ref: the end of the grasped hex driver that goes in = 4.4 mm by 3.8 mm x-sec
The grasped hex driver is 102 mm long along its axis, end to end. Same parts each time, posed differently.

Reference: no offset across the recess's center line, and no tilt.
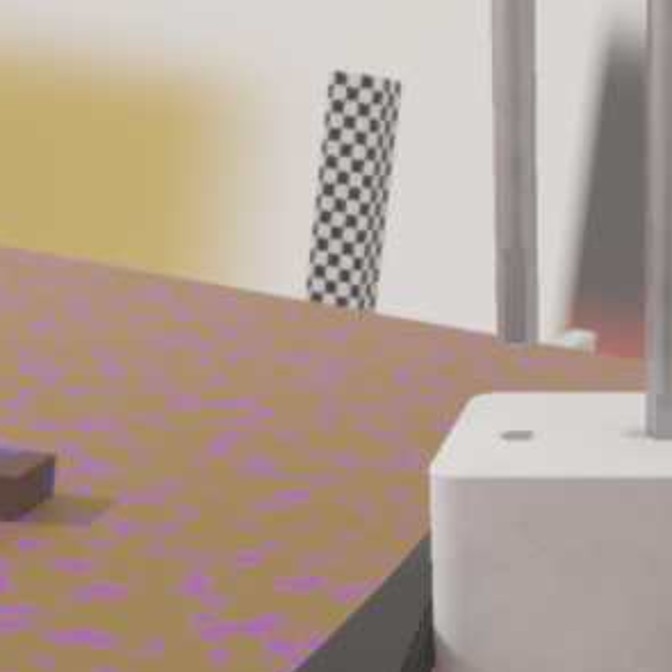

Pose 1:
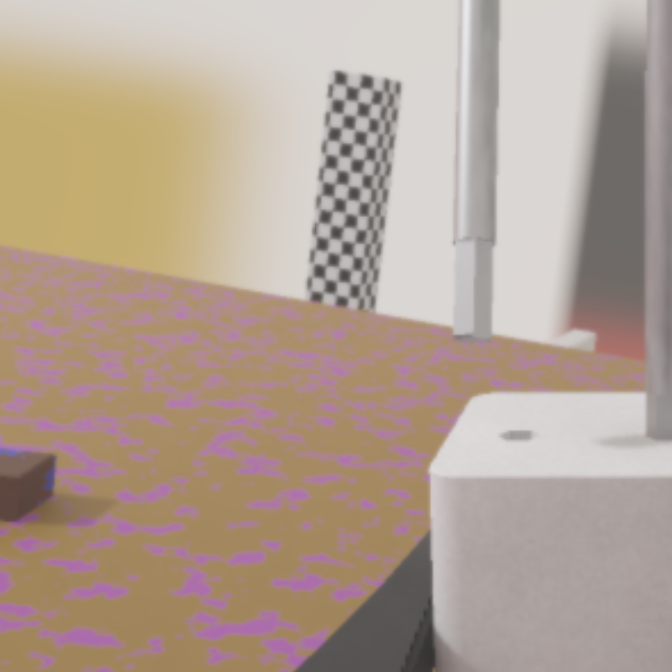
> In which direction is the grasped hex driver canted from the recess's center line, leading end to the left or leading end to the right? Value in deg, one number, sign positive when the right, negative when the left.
-1.9
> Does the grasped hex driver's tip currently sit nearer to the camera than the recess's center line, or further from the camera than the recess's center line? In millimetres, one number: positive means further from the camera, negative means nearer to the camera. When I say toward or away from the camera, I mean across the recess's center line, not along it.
-3.4
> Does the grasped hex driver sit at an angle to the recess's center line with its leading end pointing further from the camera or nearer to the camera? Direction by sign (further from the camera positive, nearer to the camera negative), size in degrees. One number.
-20.7
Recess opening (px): (519, 435)
